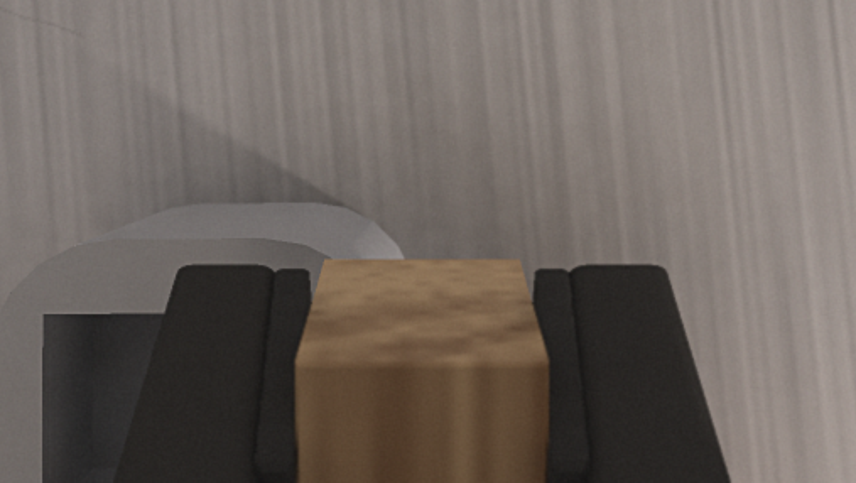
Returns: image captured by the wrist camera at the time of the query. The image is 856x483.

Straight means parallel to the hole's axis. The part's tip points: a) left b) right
a
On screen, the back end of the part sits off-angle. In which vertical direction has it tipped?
Down
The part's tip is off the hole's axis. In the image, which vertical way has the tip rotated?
Up
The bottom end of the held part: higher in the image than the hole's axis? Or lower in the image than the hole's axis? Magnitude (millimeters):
higher, 6 mm
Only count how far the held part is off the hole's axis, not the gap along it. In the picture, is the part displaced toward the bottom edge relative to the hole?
No
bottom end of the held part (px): (422, 353)
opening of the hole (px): (142, 415)
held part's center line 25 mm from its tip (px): (422, 479)
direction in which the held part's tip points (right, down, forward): [0.00, -0.08, 1.00]
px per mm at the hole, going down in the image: 11.8
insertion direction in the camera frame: [0.04, 0.04, 1.00]
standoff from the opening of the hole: 4 mm
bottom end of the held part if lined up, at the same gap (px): (130, 427)
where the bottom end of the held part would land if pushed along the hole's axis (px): (424, 344)
